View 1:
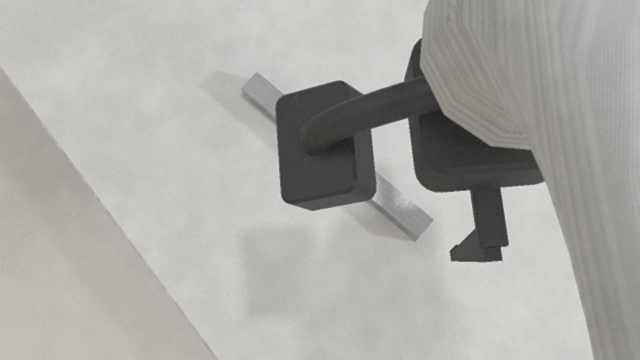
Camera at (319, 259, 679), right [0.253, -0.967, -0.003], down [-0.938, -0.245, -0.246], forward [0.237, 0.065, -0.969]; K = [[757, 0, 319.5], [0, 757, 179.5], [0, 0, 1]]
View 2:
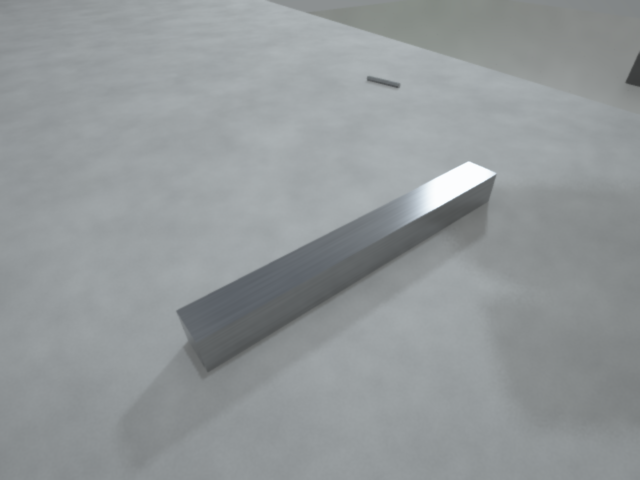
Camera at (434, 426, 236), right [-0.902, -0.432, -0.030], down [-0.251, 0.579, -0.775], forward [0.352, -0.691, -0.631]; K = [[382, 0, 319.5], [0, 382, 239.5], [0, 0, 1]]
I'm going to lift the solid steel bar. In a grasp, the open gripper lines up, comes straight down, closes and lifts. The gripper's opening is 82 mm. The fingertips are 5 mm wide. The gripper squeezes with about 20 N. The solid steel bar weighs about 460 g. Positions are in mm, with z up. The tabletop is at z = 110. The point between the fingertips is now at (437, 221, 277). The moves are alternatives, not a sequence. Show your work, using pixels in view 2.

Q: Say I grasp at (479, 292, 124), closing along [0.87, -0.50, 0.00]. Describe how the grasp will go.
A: Open fingertips: (316, 199) and (430, 289)
Their height above the table: 14 mm
Way in: clear.
The fingers overlap it by 5 mm from their tips.
Width at the pads: 18 mm
Once gripped, the pads press on it head-on.
Weight: about 460 g
Center of mass: (367, 243), 2 mm horizontally from the middle of where it's gripped
The pads can hold that.
Answer: It's held firmly, and lifts cleanly.

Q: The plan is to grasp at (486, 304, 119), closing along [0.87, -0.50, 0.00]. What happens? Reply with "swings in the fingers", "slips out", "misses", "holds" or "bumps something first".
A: Open fingertips: (294, 214) and (402, 311)
Their height above the table: 9 mm
Way in: clear.
The fingers overlap it by 9 mm from their tips.
Width at the pads: 18 mm
Once gripped, the pads press on it head-on.
Weight: about 460 g
Center of mass: (367, 243), 15 mm horizontally from the middle of where it's gripped
The pads can hold that.
Answer: holds

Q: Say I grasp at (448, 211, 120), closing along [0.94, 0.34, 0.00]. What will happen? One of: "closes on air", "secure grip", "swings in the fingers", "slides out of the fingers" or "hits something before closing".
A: Open fingertips: (390, 175) and (532, 178)
Their height above the table: 10 mm
Way in: clear.
The fingers overlap it by 9 mm from their tips.
They meet a corner or a slope.
That's too steep for friction to hold.
Answer: slides out of the fingers

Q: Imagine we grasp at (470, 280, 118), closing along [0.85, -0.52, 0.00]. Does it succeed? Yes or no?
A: Open fingertips: (340, 198) and (453, 284)
Their height above the table: 8 mm
Way in: clear.
The fingers overlap it by 10 mm from their tips.
Width at the pads: 18 mm
Once gripped, the pads press on it head-on.
Weight: about 460 g
Center of mass: (367, 243), 13 mm horizontally from the middle of where it's gripped
The pads can hold that.
Answer: Yes
